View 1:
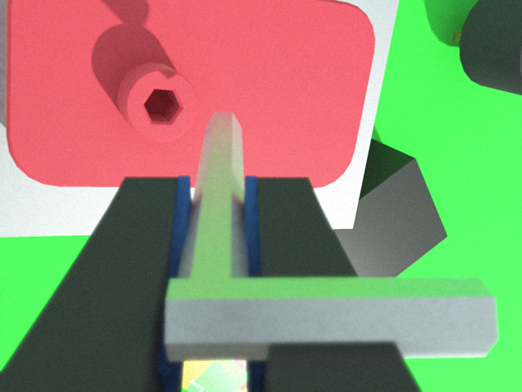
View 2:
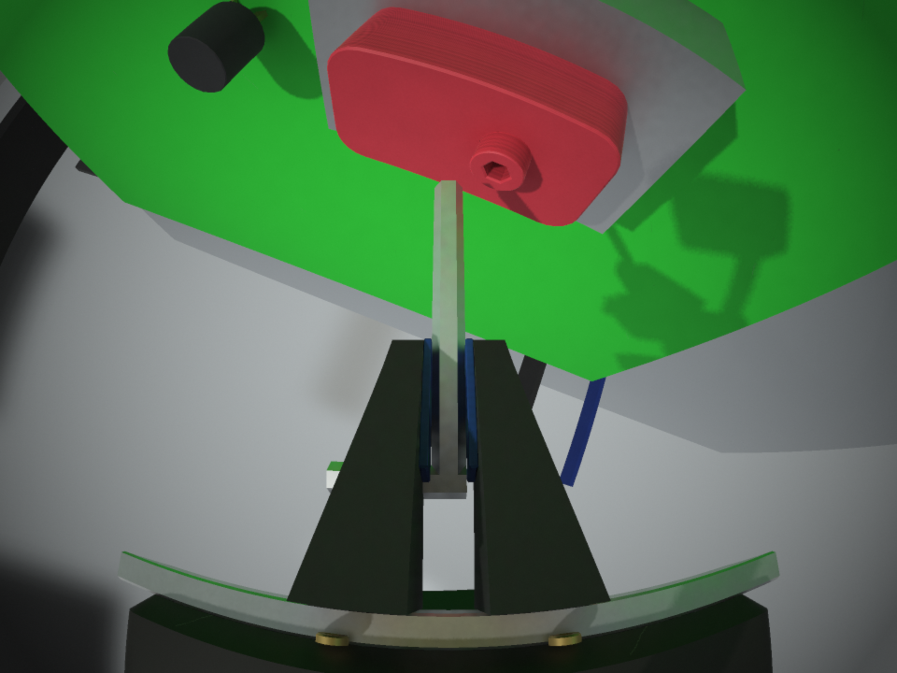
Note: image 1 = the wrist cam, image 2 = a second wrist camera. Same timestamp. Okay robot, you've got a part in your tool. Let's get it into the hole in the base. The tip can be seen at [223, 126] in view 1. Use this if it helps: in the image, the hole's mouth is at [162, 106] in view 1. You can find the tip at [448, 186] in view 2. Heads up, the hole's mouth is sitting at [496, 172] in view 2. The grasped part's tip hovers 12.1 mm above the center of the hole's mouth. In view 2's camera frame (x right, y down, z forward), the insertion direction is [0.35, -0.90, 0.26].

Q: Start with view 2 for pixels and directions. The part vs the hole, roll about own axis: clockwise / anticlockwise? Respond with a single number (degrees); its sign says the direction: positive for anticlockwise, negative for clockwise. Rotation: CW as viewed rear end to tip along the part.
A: +8

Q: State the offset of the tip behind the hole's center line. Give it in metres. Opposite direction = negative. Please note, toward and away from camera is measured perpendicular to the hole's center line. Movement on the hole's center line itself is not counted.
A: -0.0005

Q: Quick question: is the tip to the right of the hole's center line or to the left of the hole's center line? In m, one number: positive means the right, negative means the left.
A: -0.0106

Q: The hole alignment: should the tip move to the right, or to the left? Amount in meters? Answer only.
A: Right, 0.0106 m

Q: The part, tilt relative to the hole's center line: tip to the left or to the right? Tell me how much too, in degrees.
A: Left, 20°

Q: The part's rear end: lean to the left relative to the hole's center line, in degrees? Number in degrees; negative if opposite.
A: -20

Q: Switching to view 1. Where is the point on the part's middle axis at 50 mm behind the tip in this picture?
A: [217, 216]

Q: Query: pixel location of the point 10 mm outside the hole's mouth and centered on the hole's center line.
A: [174, 115]

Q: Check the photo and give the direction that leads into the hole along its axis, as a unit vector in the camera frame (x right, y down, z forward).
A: [-0.39, -0.34, 0.86]

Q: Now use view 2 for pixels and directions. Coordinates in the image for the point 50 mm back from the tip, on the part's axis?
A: [448, 369]

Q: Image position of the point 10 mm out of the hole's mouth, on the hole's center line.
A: [485, 197]

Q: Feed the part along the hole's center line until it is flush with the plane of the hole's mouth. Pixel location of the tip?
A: [463, 156]

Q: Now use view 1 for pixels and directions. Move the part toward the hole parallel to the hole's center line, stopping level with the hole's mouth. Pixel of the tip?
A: [206, 114]

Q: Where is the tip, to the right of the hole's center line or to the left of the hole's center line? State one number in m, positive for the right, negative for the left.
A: +0.0102

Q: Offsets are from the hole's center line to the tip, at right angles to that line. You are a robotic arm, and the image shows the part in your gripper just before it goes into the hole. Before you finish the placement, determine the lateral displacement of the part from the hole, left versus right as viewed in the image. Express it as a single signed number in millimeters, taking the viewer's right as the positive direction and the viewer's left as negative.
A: +10.2 mm
